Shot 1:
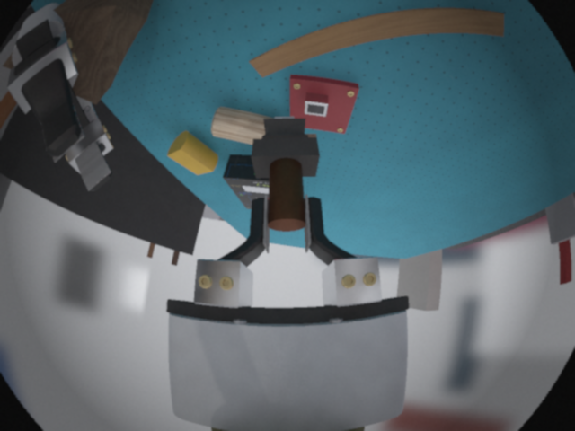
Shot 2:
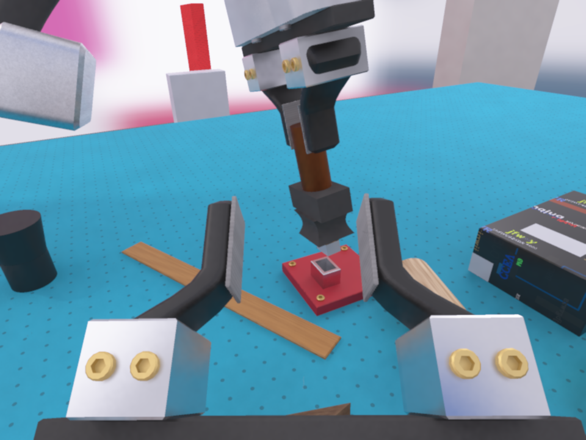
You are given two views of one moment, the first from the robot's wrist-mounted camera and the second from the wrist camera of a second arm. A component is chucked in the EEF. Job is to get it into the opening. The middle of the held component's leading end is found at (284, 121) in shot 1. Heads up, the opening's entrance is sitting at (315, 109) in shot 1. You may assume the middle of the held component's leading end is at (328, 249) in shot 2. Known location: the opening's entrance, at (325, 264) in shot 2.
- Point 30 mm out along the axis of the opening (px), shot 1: (313, 139)
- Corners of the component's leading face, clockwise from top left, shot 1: (275, 116), (293, 116), (293, 125), (275, 126)
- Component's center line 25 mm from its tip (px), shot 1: (285, 149)
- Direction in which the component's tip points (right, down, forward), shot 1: [0.00, -0.90, 0.44]
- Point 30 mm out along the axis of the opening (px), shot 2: (326, 223)
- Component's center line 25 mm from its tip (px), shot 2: (321, 208)
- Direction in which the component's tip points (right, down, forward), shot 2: [0.20, 0.90, 0.39]
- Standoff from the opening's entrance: 25.5 mm
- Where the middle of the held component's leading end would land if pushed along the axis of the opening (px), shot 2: (327, 286)
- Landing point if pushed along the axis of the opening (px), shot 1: (290, 96)
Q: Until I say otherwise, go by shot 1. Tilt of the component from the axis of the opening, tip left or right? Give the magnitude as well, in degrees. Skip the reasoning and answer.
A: 9 deg left
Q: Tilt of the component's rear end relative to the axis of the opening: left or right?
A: Right
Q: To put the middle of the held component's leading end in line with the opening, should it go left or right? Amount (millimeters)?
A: 19.7 mm right
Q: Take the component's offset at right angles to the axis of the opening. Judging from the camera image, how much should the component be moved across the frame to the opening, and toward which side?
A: 19.7 mm toward the right
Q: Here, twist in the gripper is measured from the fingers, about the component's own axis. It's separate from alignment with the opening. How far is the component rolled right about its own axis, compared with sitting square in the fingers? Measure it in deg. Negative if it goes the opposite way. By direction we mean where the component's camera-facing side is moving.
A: 0
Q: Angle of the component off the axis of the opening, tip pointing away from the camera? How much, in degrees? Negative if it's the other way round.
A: 8
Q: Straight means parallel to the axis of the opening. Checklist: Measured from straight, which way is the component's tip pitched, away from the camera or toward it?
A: The tip is pitched 8° away from the camera.
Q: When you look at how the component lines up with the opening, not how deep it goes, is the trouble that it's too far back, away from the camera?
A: No
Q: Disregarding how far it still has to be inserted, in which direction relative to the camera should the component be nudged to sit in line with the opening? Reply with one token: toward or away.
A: away
